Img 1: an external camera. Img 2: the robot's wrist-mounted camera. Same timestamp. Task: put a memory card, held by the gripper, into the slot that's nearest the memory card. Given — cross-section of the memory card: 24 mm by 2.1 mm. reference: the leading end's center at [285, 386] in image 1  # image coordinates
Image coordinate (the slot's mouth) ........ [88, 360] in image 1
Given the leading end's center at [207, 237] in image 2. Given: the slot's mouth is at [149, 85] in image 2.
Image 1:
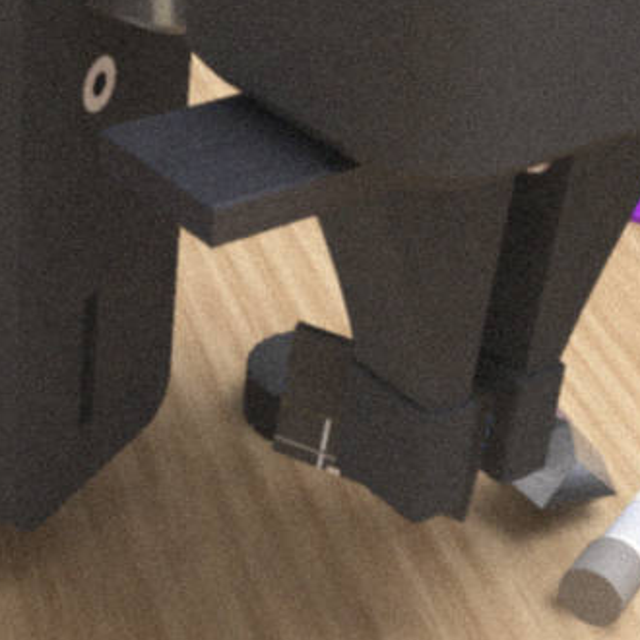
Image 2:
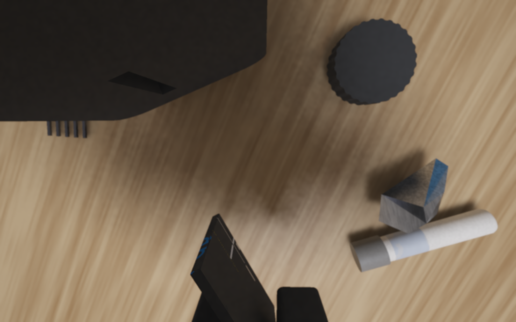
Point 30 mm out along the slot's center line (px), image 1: [245, 421]
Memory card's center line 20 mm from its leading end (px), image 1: [405, 430]
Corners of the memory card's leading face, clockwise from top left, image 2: [211, 216], [218, 212], [200, 268], [189, 273]
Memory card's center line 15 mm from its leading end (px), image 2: [240, 290]
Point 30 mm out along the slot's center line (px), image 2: [202, 201]
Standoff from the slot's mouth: 35.9 mm
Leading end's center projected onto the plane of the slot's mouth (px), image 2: [132, 78]
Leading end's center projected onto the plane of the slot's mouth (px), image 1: [92, 314]
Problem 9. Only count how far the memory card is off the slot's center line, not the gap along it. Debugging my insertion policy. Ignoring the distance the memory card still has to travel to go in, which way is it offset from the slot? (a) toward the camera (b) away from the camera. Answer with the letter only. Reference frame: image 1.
a
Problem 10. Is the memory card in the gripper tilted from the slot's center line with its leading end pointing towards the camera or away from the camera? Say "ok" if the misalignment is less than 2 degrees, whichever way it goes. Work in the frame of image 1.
Towards
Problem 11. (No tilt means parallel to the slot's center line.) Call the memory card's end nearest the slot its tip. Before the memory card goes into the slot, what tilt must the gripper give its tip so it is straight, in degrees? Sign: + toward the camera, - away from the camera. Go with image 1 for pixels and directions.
-6°
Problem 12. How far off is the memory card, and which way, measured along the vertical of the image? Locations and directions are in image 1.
7.4 mm toward the top
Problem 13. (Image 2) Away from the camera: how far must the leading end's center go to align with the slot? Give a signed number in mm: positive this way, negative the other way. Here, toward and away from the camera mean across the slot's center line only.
8.5
